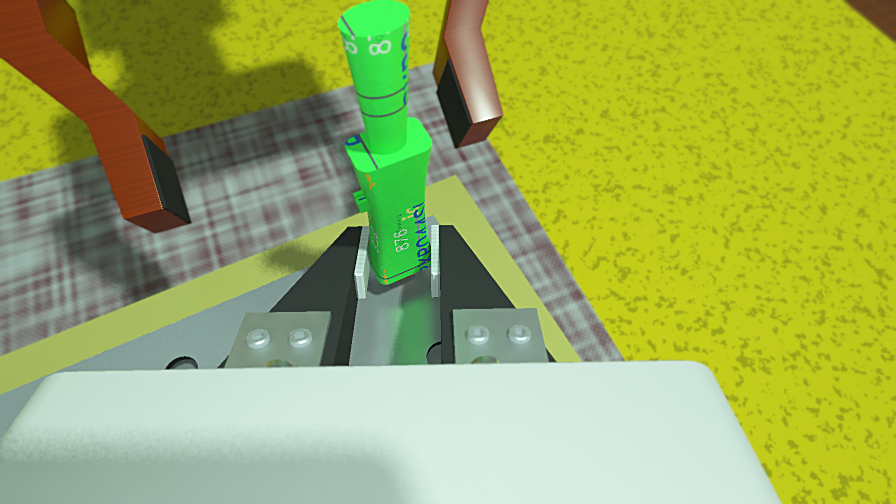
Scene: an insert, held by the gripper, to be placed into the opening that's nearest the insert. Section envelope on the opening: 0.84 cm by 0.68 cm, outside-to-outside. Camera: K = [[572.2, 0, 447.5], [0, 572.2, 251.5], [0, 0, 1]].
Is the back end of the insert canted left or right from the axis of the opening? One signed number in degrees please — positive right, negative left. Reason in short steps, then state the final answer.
Lower end at [403, 272]
50 mm back along its center line: [389, 149]
If it were straight, that would be at [390, 149]
The difference has a component of 0.9 px left
At about 4.99 px/mm, that's 0.9 / 4.99 = 0.2 mm
Its back end leans asin(0.2 / 50) = 0° that way
Answer: 0
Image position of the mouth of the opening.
[399, 276]
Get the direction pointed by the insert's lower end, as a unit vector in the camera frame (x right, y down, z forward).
[-0.01, 0.53, 0.85]
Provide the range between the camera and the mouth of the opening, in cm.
15.9 cm
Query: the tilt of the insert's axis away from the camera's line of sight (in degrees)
30 degrees
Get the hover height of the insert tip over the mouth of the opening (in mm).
1.0 mm
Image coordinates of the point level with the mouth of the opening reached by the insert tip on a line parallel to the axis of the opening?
[403, 274]
